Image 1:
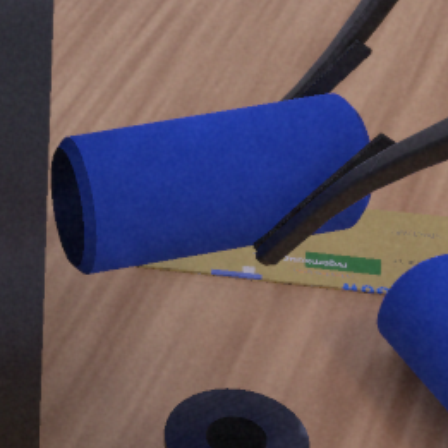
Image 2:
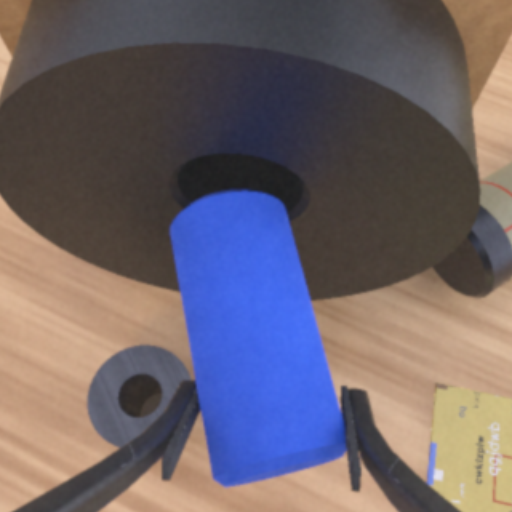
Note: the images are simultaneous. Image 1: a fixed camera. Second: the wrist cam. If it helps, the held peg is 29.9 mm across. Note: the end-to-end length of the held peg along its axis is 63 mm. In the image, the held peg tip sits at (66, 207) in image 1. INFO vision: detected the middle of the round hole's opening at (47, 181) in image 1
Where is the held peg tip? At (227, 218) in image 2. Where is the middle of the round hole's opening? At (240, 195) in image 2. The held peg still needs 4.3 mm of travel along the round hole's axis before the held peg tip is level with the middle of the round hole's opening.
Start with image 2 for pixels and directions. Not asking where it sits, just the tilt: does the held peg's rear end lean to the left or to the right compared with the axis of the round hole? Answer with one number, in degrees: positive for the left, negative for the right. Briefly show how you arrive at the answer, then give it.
Tip at (227, 218)
50 mm back along its center line: (270, 410)
If it were straight, that would be at (205, 416)
The difference has a component of 64.1 px to the right
At about 4.53 px/mm, that's 64.1 / 4.53 = 14.2 mm
Its rear end leans asin(14.2 / 50) = 16° that way, so its tip points to the left
Answer: -16
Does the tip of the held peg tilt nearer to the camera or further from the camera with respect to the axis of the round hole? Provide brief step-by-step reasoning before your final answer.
If it were straight, the held peg would be seen about 62° from end-on
It's seen about 60° from end-on
Its rear end leans 62 - 60 = 2° nearer to the camera, so its tip points further from the camera
Answer: Further
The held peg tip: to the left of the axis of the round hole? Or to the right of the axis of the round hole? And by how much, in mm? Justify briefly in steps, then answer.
Tip at (227, 218), round hole at (240, 195)
Gap along the axis ≈ 4.3 mm
Pushed straight in, it lands at (229, 203)
Its miss has a component of 9.7 px to the left
Scale that way ≈ 3.92 px/mm
Offset = 9.7 / 3.92 = 2.5 mm
Answer: Left, 2.5 mm
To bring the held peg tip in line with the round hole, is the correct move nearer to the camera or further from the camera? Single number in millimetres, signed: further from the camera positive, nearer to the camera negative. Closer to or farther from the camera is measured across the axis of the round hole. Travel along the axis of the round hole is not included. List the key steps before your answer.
Image 2: tip at (227, 218), round hole at (240, 195)
Image 1: tip at (66, 207), round hole at (47, 181)
Let g be the gap along the axis, d the offset away from image 2's camera, and s the offset to the right in image 2
s ≈ -2.5 mm
In image 2 it looks 6.1 mm out along the axis: 0.86 g + 0.51 d + 0.01 s = 6.1
In image 1 it looks 5.5 mm across the axis (down is positive): 0.88 d - 0.48 s = 5.5
Solving: g = 4.2 mm, d = 4.9 mm
Answer: -4.9
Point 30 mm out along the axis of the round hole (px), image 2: (228, 307)
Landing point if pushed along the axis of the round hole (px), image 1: (47, 207)
